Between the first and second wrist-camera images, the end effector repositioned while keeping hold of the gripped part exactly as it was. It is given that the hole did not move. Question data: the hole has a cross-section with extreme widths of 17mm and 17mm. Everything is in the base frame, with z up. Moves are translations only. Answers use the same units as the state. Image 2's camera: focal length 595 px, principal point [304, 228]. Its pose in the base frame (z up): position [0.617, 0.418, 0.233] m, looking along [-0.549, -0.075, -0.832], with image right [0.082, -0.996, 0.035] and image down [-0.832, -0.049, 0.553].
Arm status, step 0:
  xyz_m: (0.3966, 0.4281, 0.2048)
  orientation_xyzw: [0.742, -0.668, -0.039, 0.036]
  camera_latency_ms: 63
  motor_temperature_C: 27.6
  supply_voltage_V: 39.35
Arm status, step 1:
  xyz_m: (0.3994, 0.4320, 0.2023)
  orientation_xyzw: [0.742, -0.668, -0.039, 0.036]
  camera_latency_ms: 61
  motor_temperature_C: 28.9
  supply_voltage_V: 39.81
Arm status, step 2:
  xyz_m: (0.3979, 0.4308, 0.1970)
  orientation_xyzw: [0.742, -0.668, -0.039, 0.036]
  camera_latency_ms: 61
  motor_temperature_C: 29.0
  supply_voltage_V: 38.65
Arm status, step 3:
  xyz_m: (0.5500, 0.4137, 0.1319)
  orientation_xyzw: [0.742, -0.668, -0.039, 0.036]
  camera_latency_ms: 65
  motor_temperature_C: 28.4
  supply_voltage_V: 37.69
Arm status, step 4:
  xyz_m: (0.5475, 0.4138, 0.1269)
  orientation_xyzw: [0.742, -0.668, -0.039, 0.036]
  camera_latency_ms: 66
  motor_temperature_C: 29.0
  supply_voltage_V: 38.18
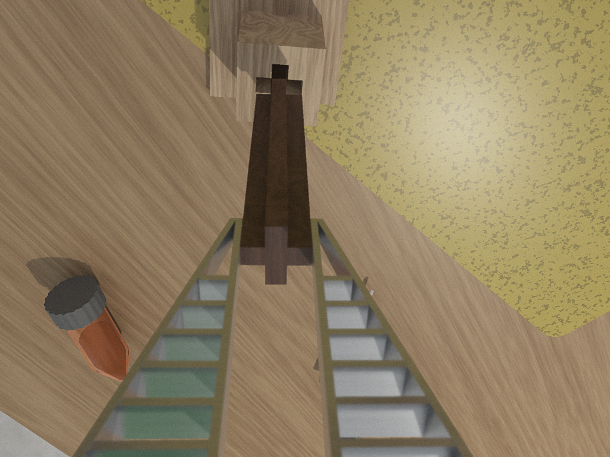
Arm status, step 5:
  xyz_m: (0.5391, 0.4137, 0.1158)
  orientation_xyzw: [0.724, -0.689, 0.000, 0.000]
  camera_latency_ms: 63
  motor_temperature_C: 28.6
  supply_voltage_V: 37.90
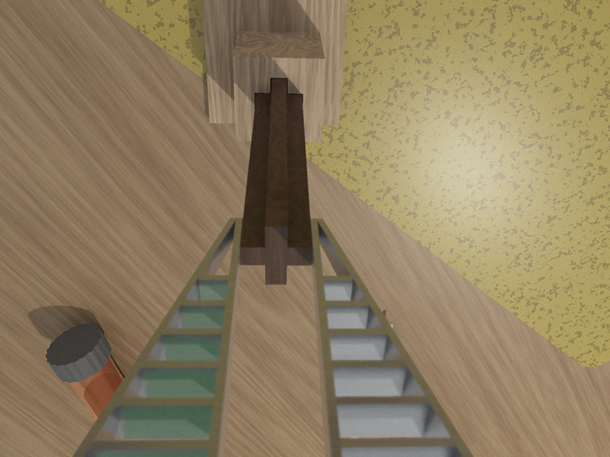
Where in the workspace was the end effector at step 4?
(0.5475, 0.4138, 0.1269)
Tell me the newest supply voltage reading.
37.90 V
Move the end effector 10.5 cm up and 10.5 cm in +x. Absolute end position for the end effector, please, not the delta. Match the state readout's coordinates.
(0.6441, 0.4137, 0.2208)
